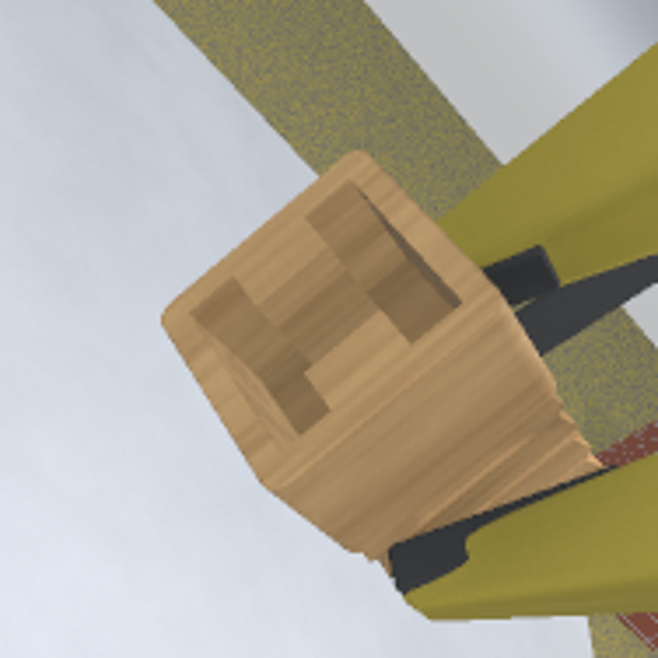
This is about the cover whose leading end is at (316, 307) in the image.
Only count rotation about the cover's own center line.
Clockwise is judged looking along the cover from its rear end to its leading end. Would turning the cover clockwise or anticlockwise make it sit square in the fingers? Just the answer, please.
anticlockwise

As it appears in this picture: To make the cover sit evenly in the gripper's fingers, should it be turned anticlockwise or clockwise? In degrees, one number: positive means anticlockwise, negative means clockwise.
-21

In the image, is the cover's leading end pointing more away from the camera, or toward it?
toward

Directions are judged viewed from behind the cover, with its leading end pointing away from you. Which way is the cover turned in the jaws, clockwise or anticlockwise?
clockwise

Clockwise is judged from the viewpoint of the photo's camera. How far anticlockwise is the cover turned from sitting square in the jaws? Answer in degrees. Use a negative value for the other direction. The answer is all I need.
21
